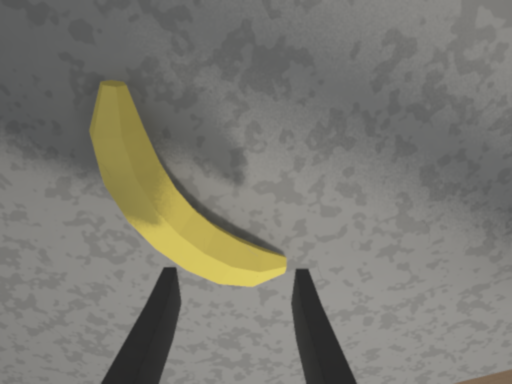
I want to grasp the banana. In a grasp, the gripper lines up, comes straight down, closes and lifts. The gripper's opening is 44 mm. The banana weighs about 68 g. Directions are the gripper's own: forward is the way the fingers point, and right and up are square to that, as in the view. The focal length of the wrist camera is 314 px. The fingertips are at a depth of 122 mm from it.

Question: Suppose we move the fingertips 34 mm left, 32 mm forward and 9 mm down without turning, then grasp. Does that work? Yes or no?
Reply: No

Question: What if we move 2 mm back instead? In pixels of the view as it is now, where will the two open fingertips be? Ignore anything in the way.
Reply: (178, 289) and (293, 290)

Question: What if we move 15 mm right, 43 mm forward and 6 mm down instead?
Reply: (226, 228) and (312, 229)
